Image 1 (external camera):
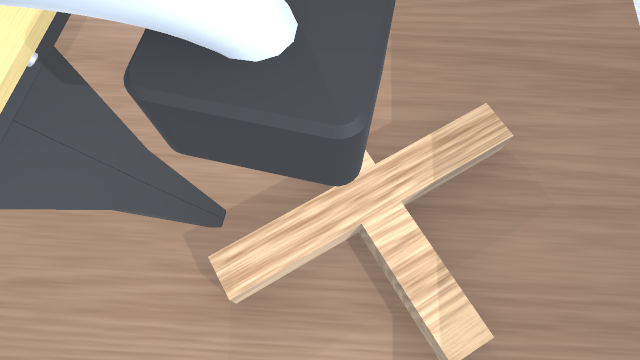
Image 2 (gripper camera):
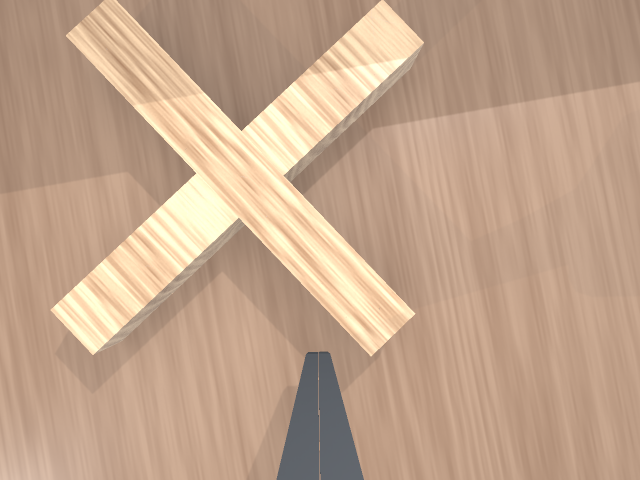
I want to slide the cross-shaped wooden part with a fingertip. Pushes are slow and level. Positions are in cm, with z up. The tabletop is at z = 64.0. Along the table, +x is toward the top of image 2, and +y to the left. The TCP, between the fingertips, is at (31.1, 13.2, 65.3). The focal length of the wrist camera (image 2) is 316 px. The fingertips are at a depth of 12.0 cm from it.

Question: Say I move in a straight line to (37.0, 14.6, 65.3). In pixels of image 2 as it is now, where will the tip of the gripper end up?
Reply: (282, 202)

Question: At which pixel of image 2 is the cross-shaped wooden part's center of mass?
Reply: (245, 179)

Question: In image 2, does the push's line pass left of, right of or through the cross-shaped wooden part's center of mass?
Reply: Right of it

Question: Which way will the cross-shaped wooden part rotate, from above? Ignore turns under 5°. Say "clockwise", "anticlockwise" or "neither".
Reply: anticlockwise
